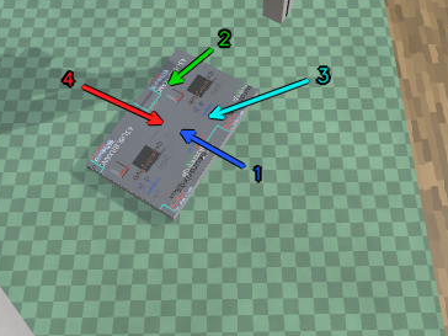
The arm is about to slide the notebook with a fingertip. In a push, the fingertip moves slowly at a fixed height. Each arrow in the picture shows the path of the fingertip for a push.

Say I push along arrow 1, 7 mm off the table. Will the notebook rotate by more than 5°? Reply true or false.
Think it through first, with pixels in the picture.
The push goes from (242, 166) to (182, 132).
In the picture, it goes mostly left.
The center of mass is at (175, 128).
The push's line passes through the center of mass.
Pushing left, through the center of mass, slides it with almost no turn.
Answer: false
